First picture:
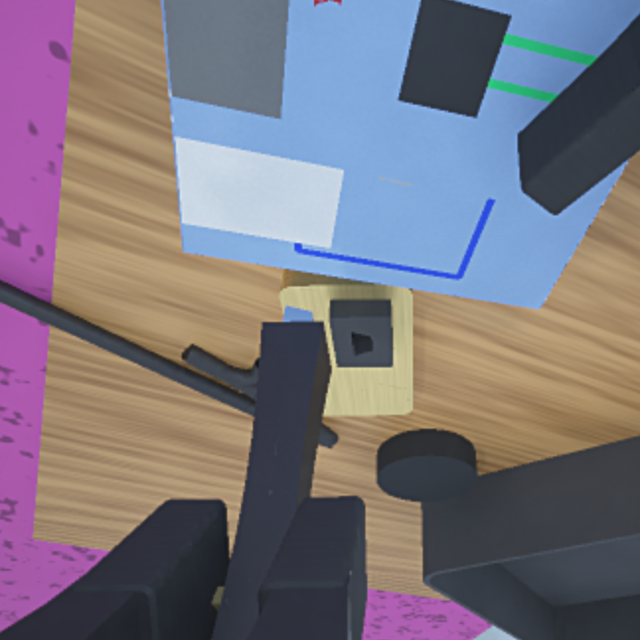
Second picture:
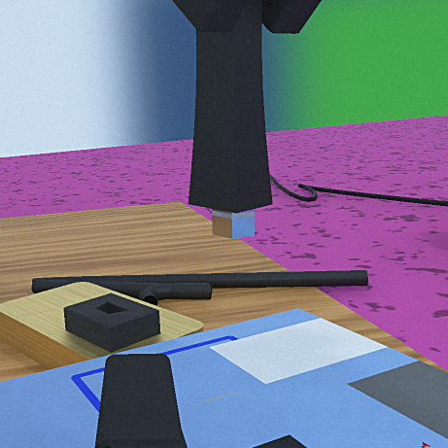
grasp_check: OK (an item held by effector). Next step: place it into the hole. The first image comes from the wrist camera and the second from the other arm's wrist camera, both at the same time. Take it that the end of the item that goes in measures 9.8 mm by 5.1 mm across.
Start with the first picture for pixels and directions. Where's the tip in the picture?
(302, 321)

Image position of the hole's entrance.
(362, 344)

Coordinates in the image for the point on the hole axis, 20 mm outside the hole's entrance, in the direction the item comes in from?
(359, 405)

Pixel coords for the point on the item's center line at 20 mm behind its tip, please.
(291, 401)

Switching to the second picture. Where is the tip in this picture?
(229, 234)

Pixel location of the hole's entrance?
(110, 308)

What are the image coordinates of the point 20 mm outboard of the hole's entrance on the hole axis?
(104, 235)

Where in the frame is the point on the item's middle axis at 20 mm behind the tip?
(229, 144)

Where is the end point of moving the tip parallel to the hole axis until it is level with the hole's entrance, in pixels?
(233, 333)

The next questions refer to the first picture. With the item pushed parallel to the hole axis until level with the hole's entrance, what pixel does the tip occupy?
(311, 243)

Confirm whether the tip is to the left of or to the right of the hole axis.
Left

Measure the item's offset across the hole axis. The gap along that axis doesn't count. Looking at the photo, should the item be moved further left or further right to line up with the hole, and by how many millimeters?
Further right, 14.4 mm

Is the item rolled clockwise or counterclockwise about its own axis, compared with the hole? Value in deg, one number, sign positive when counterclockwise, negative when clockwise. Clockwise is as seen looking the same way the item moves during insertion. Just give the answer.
0

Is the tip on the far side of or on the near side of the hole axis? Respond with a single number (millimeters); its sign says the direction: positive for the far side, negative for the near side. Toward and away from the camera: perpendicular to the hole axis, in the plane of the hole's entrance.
-34.3

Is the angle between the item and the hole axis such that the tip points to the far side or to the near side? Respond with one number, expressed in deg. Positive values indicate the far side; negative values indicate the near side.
+2

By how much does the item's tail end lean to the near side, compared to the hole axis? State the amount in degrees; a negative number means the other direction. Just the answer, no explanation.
+2

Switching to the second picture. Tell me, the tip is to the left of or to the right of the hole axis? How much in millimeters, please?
30.1 mm right

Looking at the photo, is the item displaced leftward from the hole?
No

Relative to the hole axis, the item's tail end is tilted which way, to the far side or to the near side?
Near side

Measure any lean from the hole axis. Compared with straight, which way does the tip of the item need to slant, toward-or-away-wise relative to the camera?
Toward the camera
